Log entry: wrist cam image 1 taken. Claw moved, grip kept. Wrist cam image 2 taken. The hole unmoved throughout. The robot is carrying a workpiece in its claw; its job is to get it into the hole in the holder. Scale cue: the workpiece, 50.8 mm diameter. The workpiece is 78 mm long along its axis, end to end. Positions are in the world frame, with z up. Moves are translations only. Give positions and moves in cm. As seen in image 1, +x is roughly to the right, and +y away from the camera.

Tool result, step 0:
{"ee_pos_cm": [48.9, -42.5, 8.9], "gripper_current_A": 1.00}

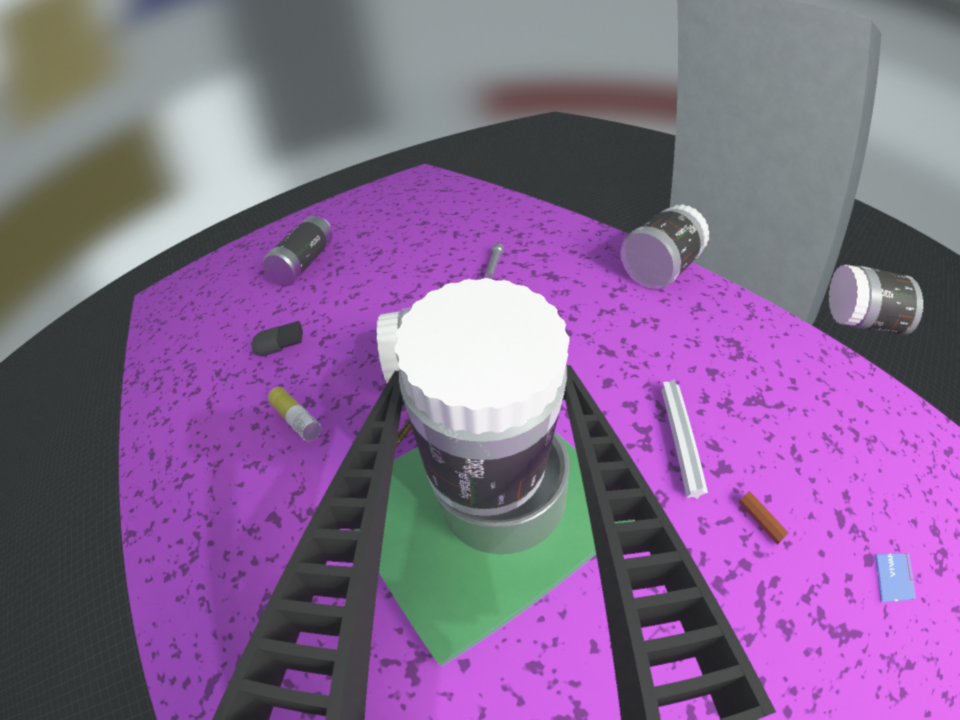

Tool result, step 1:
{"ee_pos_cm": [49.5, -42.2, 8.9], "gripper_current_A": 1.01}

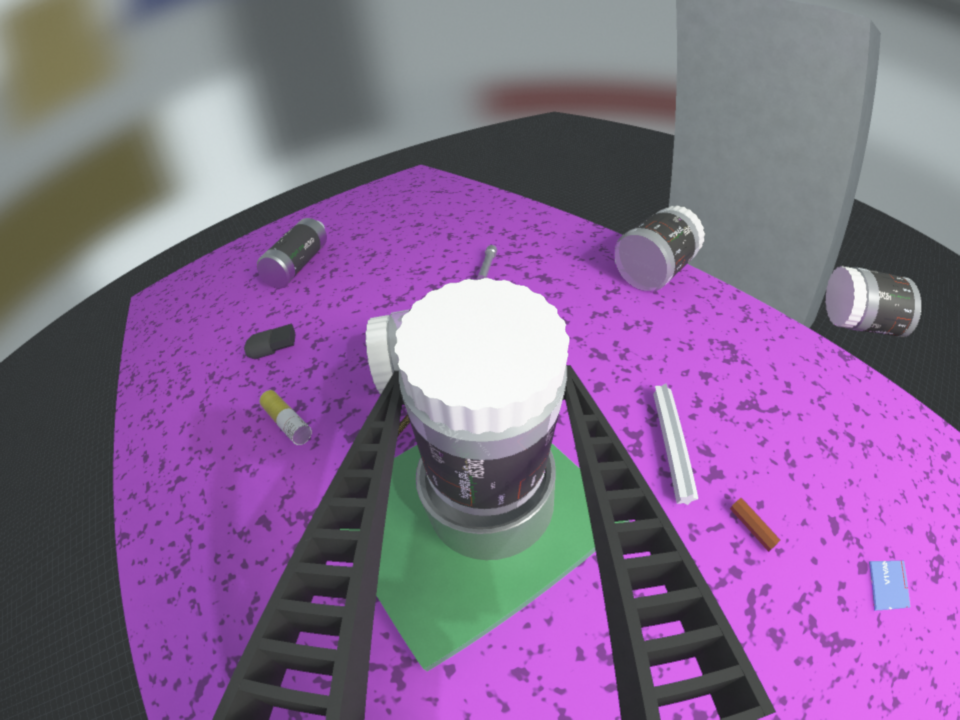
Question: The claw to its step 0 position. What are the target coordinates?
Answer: [48.9, -42.5, 8.9]
